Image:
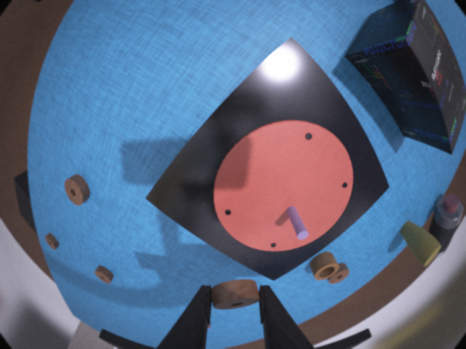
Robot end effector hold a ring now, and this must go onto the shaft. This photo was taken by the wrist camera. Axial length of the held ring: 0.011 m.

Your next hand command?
Swing the ring's rear end 7° left and 15° to the near side, pivoting on its leading end. Shift the ring 43.4 mm right and 24.7 mm to the near side. Then slide it straight on.

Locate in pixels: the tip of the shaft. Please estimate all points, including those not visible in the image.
(303, 235)

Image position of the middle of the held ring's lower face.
(233, 287)

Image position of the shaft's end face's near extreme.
(303, 231)

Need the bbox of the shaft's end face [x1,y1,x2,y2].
[297, 231, 308, 239]

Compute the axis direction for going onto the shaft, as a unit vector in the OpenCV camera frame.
[0.01, -0.38, 0.93]

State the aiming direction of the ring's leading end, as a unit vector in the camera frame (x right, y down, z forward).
[-0.17, -0.57, 0.80]

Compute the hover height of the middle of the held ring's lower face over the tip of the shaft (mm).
8.7 mm

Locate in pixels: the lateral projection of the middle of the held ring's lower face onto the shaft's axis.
(308, 246)

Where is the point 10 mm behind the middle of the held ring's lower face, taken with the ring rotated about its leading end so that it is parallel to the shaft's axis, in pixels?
(233, 301)
